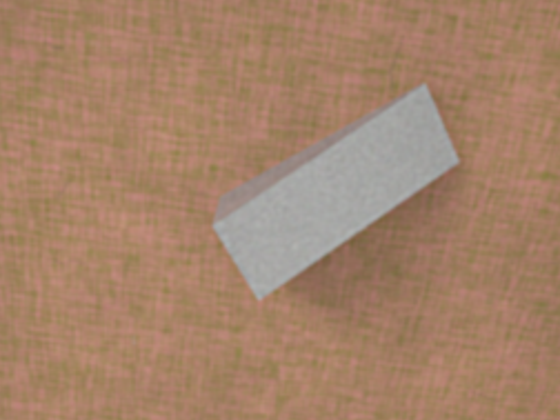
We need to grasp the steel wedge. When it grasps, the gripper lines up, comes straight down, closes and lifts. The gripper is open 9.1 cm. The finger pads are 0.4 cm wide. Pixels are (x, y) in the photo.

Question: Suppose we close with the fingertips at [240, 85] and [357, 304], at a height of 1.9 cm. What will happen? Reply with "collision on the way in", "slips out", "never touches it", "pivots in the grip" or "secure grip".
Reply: secure grip
